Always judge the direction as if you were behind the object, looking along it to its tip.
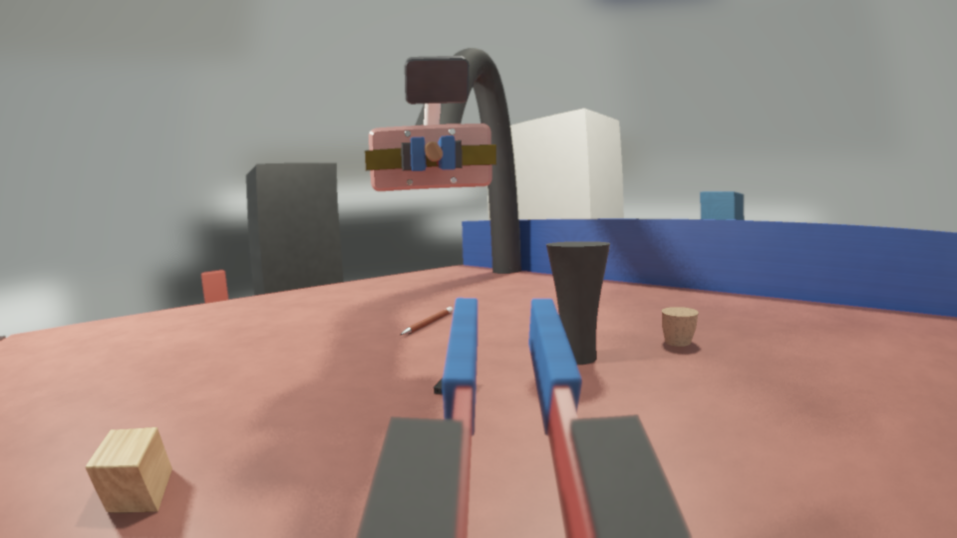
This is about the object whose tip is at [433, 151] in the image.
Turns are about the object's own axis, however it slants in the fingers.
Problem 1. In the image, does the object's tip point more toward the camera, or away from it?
toward
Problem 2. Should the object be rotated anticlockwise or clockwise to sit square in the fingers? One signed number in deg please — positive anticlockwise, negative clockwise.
25
